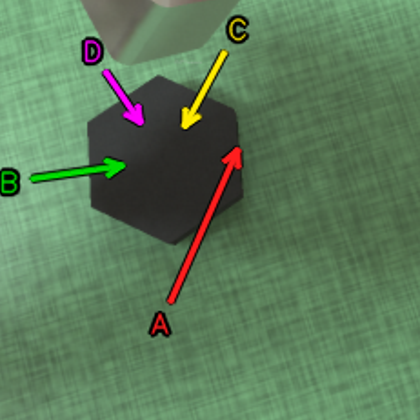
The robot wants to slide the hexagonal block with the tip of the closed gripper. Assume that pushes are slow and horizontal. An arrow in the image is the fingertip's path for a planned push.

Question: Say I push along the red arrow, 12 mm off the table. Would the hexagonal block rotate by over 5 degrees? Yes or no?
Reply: Yes
